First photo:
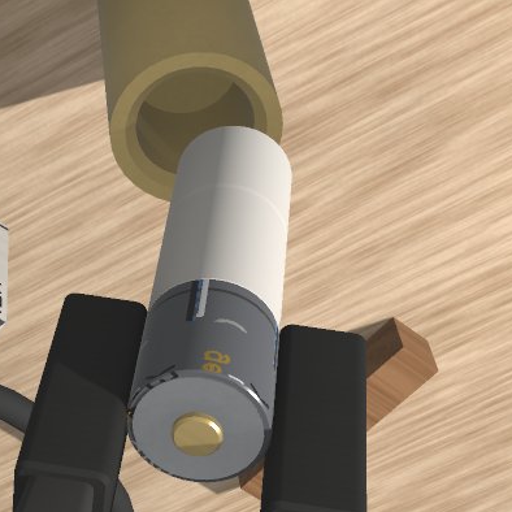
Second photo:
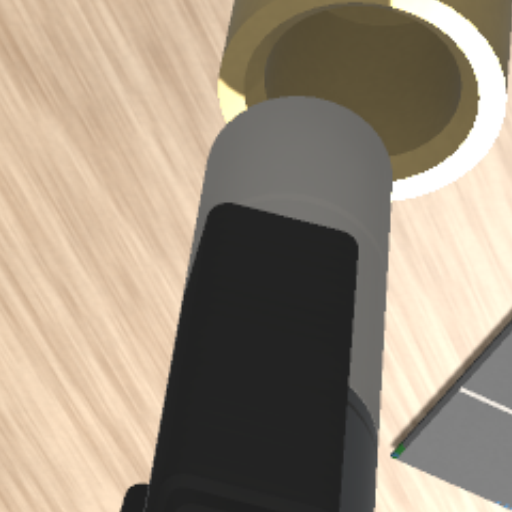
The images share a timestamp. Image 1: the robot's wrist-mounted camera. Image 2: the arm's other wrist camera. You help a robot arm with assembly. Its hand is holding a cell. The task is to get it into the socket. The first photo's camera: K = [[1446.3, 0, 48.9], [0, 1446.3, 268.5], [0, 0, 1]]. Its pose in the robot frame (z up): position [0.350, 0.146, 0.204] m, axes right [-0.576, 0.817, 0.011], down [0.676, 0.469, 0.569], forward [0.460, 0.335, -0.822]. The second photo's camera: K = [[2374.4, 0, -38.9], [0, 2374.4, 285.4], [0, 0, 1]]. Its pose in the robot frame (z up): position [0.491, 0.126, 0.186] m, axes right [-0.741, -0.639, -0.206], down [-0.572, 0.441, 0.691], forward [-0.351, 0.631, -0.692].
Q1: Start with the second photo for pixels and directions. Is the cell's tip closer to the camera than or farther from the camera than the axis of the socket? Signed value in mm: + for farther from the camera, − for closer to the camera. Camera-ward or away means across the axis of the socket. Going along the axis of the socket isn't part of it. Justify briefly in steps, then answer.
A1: The second photo: tip at [298, 174], socket at [360, 96]
The first photo: tip at [234, 174], socket at [196, 130]
Let g be the gap along the axis, d the offset away from the second photo's camera, and s the offset to the right in the second photo
s ≈ -3.7 mm
In the second photo it looks 6.6 mm out along the axis: 0.64 g + 0.77 d + 0.01 s = 6.6
In the first photo it looks 3.7 mm across the axis (right is positive): 0.99 d + 0.13 s = 3.7
Solving: g = 5.3 mm, d = 4.2 mm
=> 4.2
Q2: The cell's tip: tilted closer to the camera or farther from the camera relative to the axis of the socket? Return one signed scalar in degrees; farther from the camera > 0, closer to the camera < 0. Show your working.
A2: If it were straight, the cell would be seen about 42° from end-on
It's seen about 31° from end-on
Its tail end leans 42 - 31 = 11° closer to the camera, so its tip points farther from the camera
=> 11
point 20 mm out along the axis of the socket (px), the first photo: [212, 215]
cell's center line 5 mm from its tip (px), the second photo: [294, 208]
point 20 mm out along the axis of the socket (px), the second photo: [335, 273]
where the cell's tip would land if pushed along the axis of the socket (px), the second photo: [306, 129]
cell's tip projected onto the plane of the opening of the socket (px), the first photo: [229, 153]
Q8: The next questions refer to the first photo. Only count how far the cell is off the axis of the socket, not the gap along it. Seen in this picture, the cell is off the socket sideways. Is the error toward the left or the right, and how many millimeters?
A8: Toward the right, 3.6 mm
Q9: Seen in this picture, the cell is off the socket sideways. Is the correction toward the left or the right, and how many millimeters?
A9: Toward the left, 3.6 mm
